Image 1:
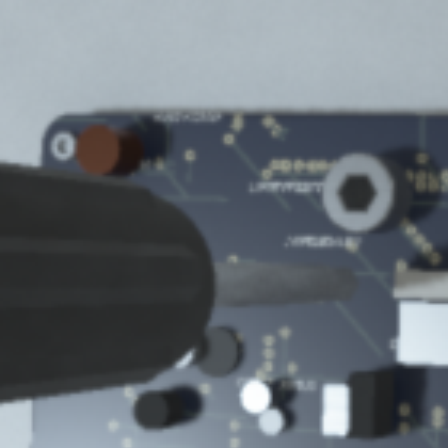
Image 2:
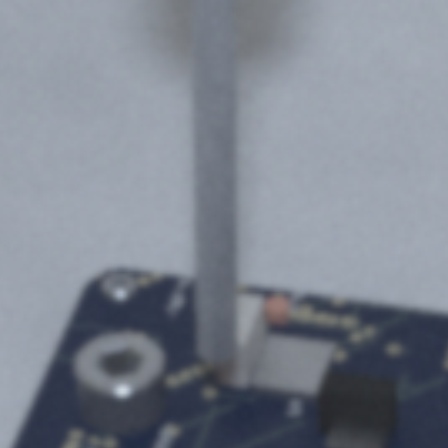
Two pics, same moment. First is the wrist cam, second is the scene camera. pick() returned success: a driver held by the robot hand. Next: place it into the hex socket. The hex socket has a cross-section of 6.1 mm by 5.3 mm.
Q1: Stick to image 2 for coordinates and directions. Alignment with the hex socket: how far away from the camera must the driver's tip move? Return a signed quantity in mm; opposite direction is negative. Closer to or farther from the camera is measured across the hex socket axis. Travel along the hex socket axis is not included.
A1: 4.4
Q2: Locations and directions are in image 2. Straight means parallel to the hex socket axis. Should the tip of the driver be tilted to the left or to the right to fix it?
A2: The tip should be tilted to the right.
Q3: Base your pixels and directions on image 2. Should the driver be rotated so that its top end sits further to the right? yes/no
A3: no
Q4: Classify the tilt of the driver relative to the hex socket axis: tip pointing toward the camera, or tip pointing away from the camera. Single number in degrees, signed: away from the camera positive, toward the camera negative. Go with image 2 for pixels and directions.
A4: -8
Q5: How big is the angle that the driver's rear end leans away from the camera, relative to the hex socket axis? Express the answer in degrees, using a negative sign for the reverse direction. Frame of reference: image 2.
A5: 8
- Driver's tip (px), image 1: (342, 283)
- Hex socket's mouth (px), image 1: (356, 193)
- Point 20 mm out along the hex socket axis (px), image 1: (298, 185)
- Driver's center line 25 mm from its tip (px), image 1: (290, 284)
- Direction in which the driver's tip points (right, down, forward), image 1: [0.22, 0.00, 0.98]
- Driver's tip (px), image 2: (217, 354)
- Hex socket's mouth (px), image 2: (119, 361)
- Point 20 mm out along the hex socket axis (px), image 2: (109, 241)
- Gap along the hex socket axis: 3.7 mm
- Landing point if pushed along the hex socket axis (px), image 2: (218, 376)
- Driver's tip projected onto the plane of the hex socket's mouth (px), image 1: (352, 283)
